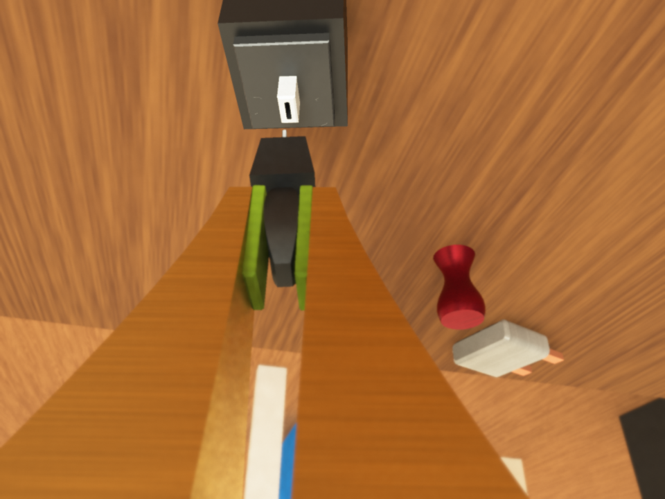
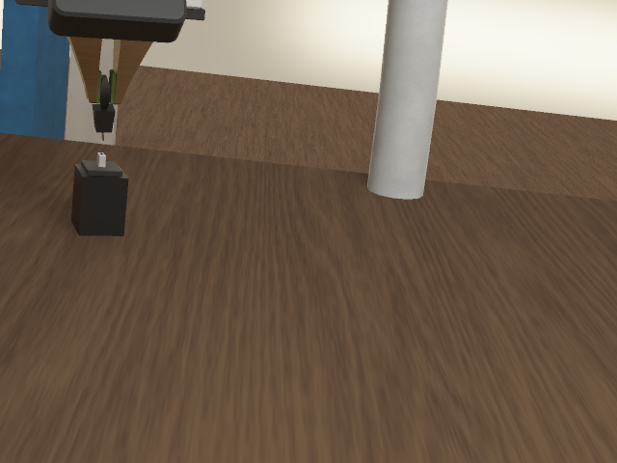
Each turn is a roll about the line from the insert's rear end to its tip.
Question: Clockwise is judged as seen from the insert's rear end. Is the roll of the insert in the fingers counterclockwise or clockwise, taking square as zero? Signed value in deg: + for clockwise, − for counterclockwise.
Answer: 0
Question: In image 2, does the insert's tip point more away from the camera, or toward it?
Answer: away
